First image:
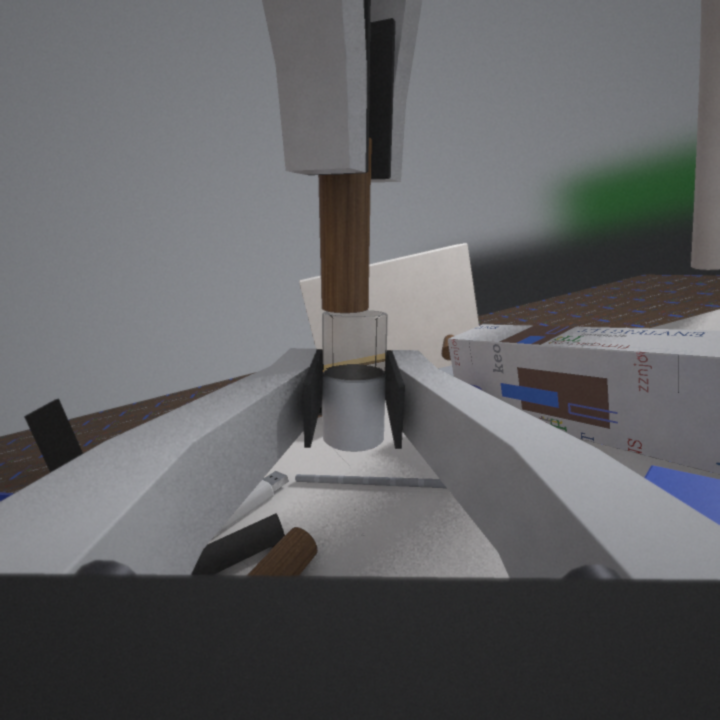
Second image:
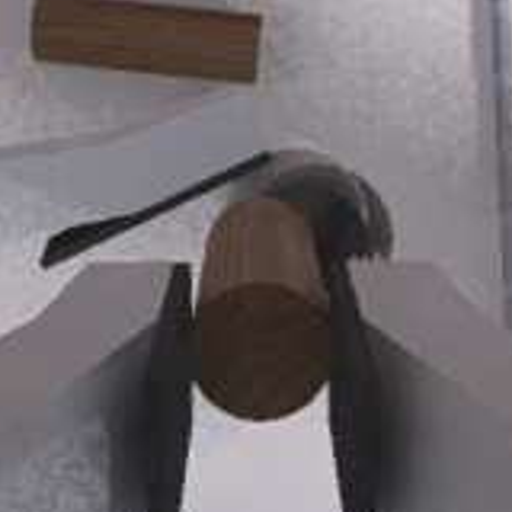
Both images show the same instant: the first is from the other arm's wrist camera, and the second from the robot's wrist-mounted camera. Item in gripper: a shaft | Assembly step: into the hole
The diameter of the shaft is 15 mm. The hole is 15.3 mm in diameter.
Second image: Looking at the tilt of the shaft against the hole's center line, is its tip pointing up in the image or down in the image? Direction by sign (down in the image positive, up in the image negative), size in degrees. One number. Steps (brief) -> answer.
Tip at (260, 249)
30 mm back along its center line: (260, 307)
If it were straight, that would be at (287, 296)
The difference has a component of 10.3 px down in the image
At about 8.4 px/mm, that's 10.3 / 8.4 = 1.2 mm
Its rear end leans asin(1.2 / 30) = 2° that way, so its tip points up in the image
So: -2
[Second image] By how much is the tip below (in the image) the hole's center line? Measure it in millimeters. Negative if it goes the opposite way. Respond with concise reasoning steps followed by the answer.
Tip at (260, 249), hole at (316, 242)
Gap along the axis ≈ 2.4 mm
Pushed straight in, it lands at (258, 246)
Its miss has a component of 2.7 px down in the image
Scale that way ≈ 6.96 px/mm
Offset = 2.7 / 6.96 = 0.4 mm
So: +0.4
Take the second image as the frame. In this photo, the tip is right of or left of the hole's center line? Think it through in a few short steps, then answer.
Tip at (260, 249), hole at (316, 242)
Gap along the axis ≈ 2.4 mm
Pushed straight in, it lands at (258, 246)
Its miss has a component of 58.2 px left
Scale that way ≈ 7.02 px/mm
Offset = 58.2 / 7.02 = 8.3 mm
So: left
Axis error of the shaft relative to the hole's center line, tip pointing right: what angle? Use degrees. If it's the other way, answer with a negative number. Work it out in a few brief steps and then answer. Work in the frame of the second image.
Tip at (260, 249)
30 mm back along its center line: (260, 307)
If it were straight, that would be at (287, 296)
The difference has a component of 27.1 px left
At about 8.56 px/mm, that's 27.1 / 8.56 = 3.2 mm
Its rear end leans asin(3.2 / 30) = 6° that way, so its tip points right
So: +6
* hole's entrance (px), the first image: (355, 312)
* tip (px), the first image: (345, 308)
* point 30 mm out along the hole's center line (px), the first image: (356, 219)
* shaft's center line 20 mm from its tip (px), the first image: (344, 242)
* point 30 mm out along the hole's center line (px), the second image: (354, 287)
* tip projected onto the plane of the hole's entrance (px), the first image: (345, 315)
